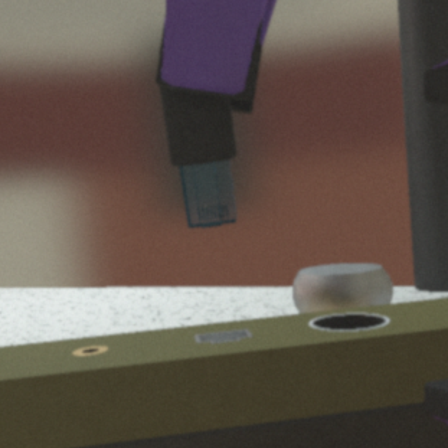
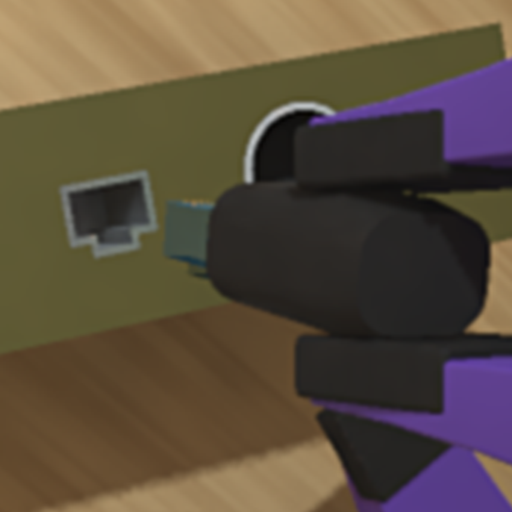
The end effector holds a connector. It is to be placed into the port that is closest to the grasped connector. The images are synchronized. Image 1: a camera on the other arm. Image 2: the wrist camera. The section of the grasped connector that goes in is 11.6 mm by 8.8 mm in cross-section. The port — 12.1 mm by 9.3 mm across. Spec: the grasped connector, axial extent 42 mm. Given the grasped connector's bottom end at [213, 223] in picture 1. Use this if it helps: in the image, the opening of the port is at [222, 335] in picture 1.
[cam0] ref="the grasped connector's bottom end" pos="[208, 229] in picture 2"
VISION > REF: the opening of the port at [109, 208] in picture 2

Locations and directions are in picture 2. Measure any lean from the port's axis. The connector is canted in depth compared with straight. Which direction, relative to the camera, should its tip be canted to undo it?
Toward the camera

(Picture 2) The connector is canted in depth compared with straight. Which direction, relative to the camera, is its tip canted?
Away from the camera

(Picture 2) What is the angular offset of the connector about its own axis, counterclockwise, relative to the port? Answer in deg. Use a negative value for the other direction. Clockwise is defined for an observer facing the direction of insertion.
-11

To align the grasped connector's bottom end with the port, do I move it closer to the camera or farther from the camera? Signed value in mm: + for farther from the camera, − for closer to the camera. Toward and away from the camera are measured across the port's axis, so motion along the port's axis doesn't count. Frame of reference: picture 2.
-0.1

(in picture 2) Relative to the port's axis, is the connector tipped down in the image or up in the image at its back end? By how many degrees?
7° down

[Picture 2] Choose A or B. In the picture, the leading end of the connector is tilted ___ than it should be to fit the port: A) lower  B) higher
B
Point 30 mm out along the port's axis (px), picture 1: [212, 217]
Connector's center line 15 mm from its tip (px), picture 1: [204, 161]
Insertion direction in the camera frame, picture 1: [0.09, 0.99, 0.07]
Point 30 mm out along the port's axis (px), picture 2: [210, 197]
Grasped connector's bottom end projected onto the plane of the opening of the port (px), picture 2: [111, 234]
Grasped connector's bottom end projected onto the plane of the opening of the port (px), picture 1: [223, 339]

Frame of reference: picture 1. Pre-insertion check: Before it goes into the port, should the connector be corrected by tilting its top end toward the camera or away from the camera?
Its top end should be tilted 7° away from the camera.

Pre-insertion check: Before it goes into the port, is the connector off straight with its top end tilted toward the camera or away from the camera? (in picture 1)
Its top end is tilted 7° toward the camera.
